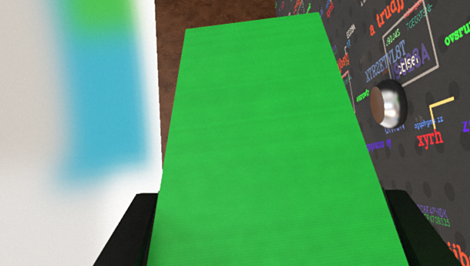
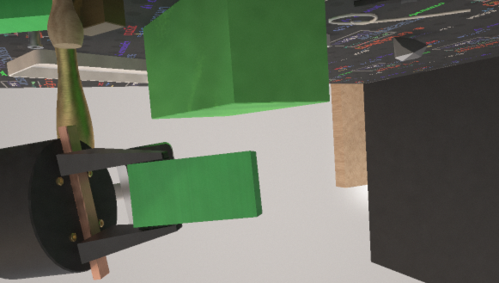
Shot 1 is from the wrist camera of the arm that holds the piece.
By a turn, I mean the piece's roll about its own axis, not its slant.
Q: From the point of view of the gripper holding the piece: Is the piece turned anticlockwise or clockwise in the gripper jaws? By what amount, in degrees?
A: 8° anticlockwise
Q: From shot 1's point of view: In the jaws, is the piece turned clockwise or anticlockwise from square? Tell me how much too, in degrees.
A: 8° anticlockwise
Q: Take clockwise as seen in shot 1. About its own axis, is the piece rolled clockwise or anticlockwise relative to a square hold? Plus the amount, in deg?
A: 8° anticlockwise
